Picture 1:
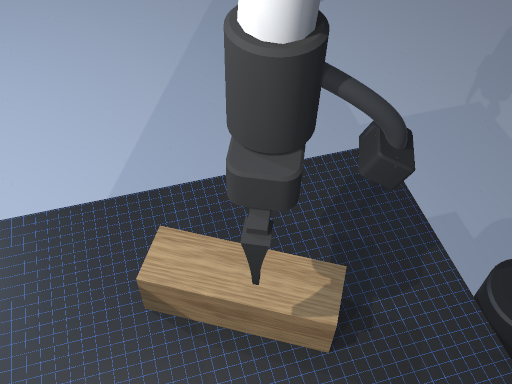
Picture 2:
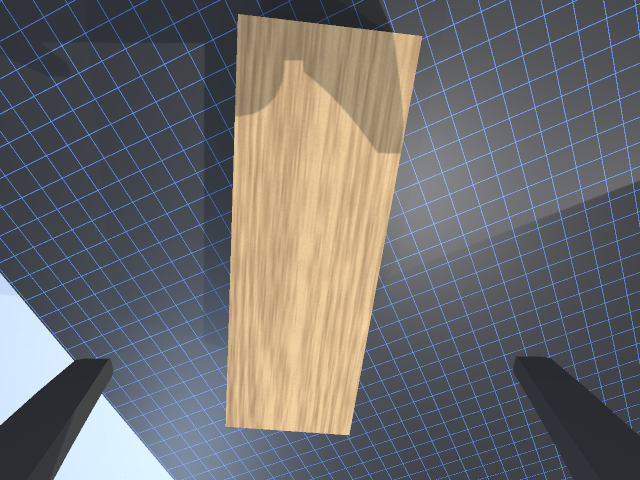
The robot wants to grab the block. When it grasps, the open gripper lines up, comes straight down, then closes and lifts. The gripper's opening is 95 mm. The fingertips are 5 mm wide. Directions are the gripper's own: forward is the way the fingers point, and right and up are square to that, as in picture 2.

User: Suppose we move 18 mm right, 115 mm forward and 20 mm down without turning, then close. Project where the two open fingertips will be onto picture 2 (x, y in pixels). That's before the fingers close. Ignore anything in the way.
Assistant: (253, 240) and (449, 240)

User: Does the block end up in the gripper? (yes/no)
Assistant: no
